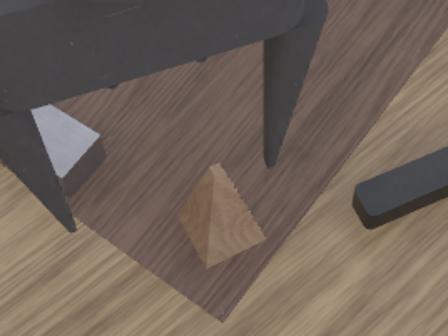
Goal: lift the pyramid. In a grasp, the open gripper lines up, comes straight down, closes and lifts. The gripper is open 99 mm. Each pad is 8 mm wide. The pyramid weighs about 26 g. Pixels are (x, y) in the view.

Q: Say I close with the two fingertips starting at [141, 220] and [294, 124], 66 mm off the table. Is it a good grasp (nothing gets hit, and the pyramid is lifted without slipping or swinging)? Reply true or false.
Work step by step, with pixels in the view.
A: Way in: clear.
The fingers overlap it by 6 mm from their tips.
Width at the pads: 8 mm
Once gripped, the pads press on it about 15° from head-on.
Weight: about 26 g
Center of mass: [220, 211], 1 mm horizontally from the middle of where it's gripped
The pads can hold that.
Answer: true
